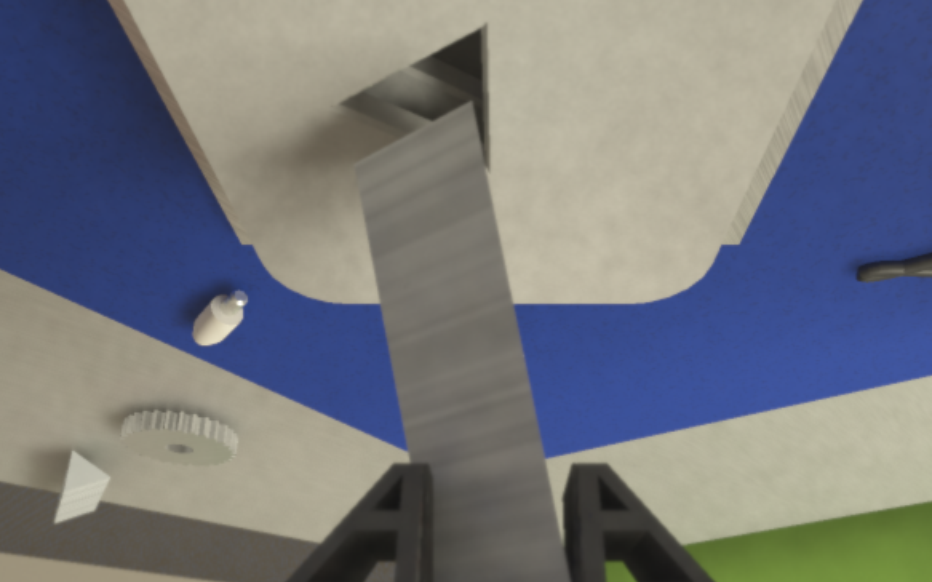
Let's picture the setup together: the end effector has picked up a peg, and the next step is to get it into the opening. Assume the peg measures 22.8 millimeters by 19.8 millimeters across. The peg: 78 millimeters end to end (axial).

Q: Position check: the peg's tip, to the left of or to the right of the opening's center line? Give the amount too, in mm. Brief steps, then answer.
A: Leading end at (433, 150), opening at (434, 108)
Gap along the axis ≈ 8.3 mm
Pushed straight in, it lands at (434, 110)
Its miss has a component of 0.2 px right
Scale that way ≈ 6.02 px/mm
Offset = 0.2 / 6.02 = 0.0 mm
Final answer: 0.0 mm

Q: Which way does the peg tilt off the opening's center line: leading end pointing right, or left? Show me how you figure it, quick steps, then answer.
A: Leading end at (433, 150)
50 mm back along its center line: (492, 447)
If it were straight, that would be at (422, 433)
The difference has a component of 73.7 px right
At about 6.68 px/mm, that's 73.7 / 6.68 = 11.0 mm
Its rear end leans asin(11.0 / 50) = 13° that way, so its leading end points left
Final answer: Left

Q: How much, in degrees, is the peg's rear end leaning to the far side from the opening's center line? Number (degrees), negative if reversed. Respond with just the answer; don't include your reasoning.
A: 13

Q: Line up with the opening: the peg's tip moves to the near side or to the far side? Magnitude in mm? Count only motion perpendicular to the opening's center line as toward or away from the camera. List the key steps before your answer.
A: Leading end at (433, 150), opening at (434, 108)
Gap along the axis ≈ 8.3 mm
Pushed straight in, it lands at (434, 110)
Its miss has a component of 2.0 px to the far side
Scale that way ≈ 4.77 px/mm
Offset = 2.0 / 4.77 = 0.4 mm
Final answer: 0.4 mm to the near side
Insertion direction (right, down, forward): [0.00, -0.95, 0.32]
